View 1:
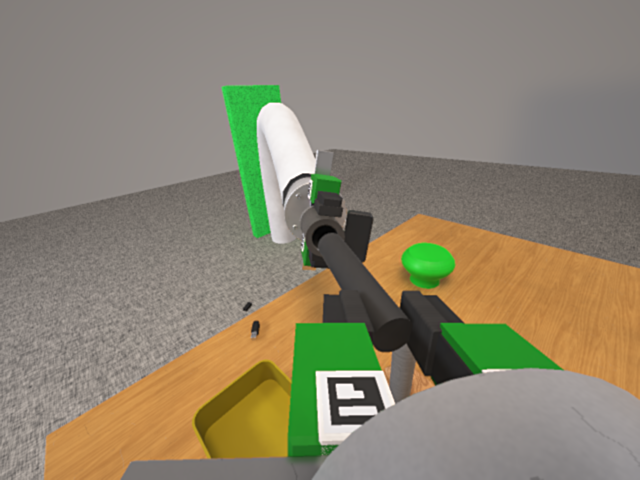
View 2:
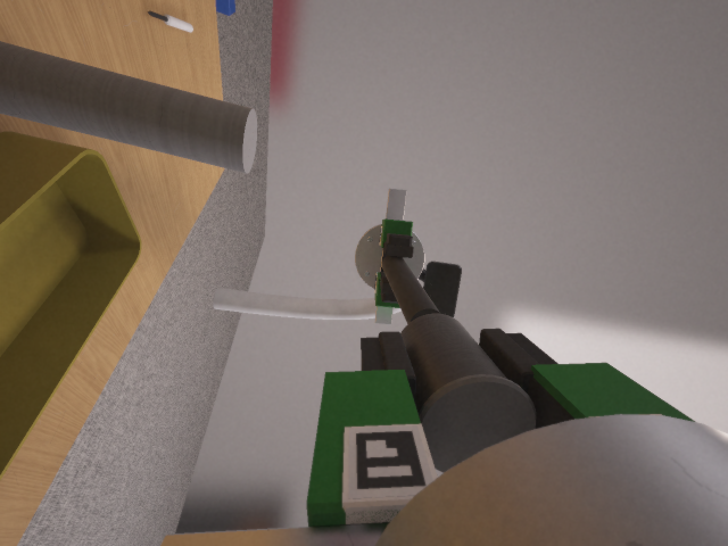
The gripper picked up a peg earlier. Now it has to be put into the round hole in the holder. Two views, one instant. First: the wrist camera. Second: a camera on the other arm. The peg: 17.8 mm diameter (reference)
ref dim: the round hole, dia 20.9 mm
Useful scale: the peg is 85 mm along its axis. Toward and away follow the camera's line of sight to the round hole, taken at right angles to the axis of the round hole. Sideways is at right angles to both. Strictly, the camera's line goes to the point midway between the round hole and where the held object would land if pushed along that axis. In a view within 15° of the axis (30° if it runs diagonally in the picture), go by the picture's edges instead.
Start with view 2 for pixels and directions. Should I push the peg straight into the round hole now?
No. Swing the peg's back end 8° away from the camera, pivoting on its leading end. Shift the peg 2.7 mm left and 2.4 mm towards the camera. Then guide it straight in.
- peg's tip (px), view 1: (330, 245)
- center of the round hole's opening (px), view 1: (325, 238)
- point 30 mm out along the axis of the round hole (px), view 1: (332, 253)
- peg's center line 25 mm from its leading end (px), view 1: (342, 262)
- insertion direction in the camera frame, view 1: [-0.14, -0.34, 0.93]
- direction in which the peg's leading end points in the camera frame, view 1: [-0.26, -0.41, 0.88]
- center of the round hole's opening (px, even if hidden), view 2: (432, 347)
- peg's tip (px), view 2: (426, 323)
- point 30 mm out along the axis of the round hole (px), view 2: (417, 317)
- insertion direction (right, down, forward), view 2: [0.04, 0.27, -0.96]
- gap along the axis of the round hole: 24.3 mm
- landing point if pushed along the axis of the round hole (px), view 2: (440, 348)
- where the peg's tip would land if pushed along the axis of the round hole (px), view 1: (324, 233)
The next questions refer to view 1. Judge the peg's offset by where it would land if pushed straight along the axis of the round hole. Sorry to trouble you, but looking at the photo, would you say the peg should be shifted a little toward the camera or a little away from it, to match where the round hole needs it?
away
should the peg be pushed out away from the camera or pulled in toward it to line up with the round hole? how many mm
pushed out away from the camera, 3.4 mm
